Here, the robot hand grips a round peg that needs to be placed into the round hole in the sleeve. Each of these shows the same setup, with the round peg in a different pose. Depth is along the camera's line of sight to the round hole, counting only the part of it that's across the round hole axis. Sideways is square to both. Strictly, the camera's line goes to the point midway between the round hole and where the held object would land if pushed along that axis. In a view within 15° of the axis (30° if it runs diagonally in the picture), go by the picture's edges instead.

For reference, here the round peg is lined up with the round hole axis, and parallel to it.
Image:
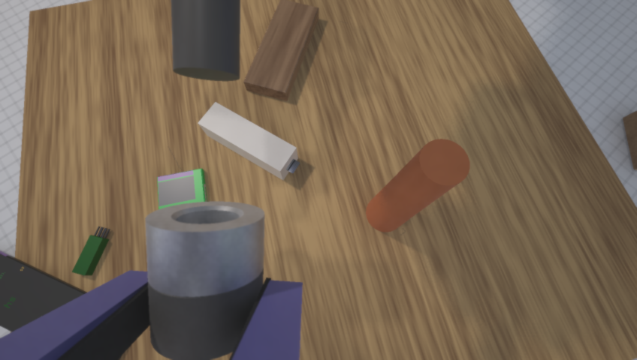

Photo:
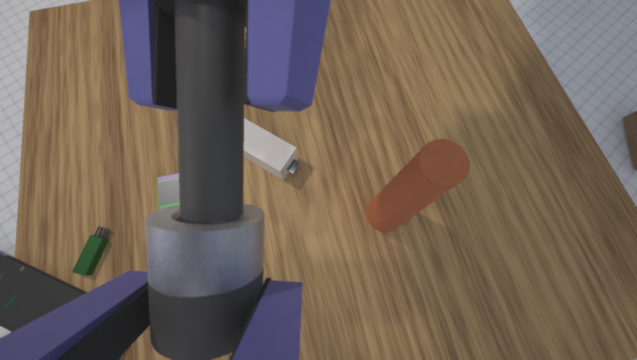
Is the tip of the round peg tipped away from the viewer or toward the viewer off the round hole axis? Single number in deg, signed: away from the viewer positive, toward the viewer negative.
0.0

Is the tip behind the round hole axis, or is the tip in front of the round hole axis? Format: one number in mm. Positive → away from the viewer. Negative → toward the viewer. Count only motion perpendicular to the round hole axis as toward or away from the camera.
-1.7

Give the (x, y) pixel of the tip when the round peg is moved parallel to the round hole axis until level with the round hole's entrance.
(212, 215)

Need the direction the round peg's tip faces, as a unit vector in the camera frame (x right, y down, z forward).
[-0.05, 0.99, 0.15]

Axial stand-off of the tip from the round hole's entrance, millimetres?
0.6 mm

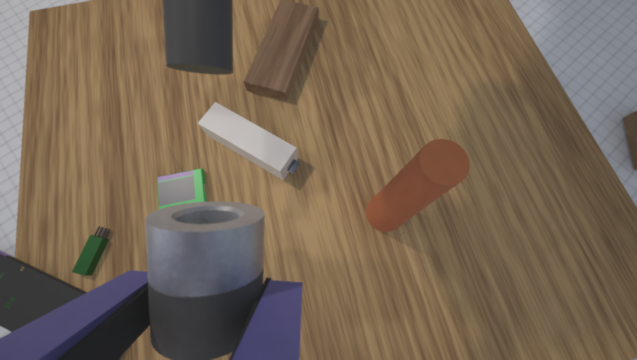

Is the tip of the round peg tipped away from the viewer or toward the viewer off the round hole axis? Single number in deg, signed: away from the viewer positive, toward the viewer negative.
+3.4

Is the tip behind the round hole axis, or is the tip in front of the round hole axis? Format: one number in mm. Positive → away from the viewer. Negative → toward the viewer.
+1.1

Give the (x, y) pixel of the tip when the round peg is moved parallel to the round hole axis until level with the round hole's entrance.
(202, 212)

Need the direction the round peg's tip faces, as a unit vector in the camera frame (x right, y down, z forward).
[-0.05, 0.98, 0.21]

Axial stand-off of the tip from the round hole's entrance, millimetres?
27.8 mm

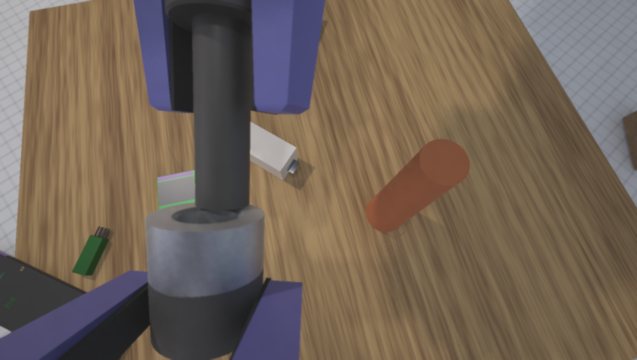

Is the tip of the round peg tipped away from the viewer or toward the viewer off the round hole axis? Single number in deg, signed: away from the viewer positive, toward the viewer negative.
0.0

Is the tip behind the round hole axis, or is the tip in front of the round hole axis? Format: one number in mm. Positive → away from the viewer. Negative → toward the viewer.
+6.4

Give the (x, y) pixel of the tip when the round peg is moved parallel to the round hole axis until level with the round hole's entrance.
(223, 205)

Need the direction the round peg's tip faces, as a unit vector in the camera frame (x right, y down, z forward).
[-0.05, 0.99, 0.15]

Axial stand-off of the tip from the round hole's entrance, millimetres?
0.5 mm

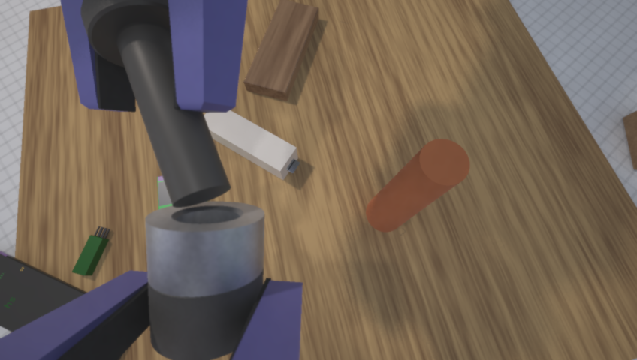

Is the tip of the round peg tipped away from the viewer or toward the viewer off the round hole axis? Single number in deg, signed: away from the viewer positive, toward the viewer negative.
-25.2

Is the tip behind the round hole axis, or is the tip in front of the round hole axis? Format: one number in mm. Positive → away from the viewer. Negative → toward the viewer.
+2.2

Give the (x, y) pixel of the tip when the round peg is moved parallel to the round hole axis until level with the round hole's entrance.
(203, 211)

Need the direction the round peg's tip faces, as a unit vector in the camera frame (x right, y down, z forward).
[0.39, 0.91, -0.14]

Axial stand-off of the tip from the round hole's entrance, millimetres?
3.1 mm

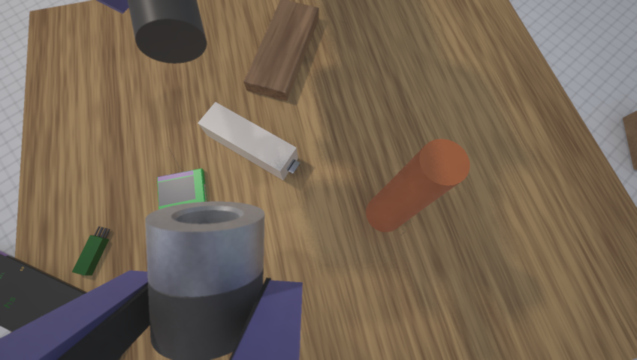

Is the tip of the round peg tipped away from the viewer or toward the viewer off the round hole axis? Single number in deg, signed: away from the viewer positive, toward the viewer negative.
-24.4

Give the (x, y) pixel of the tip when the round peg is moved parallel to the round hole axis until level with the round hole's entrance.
(177, 214)

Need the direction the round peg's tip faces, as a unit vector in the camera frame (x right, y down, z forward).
[0.27, 0.95, -0.17]

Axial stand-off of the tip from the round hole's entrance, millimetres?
31.8 mm
